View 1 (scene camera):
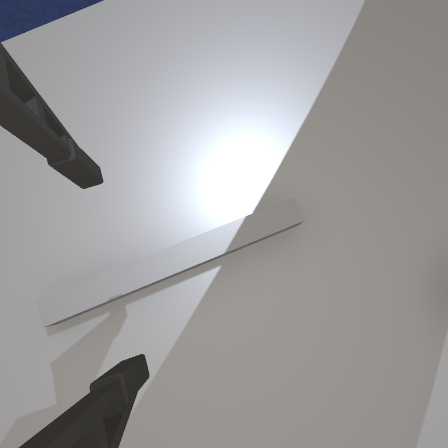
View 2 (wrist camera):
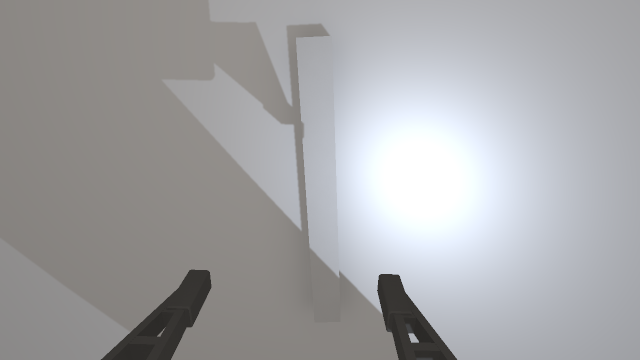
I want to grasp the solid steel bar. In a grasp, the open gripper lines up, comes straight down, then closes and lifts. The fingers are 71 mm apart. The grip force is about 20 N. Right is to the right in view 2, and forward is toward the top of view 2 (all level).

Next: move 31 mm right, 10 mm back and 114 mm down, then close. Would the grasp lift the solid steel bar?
Yes.

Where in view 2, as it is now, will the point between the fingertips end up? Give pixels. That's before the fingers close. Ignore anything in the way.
(347, 196)
